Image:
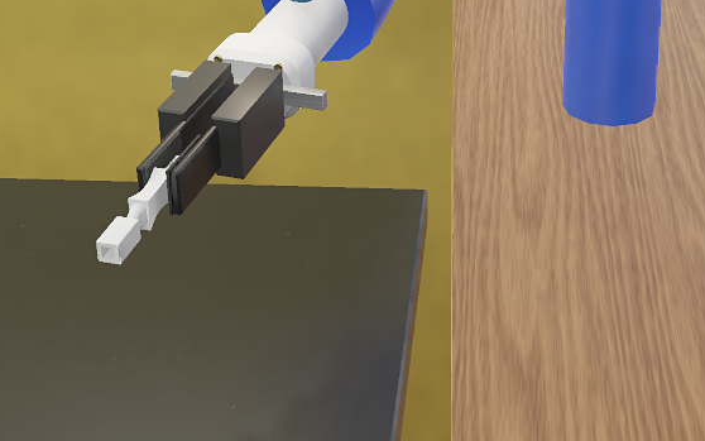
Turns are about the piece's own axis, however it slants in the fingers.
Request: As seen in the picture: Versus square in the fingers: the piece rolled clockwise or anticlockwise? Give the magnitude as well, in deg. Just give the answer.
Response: 0°
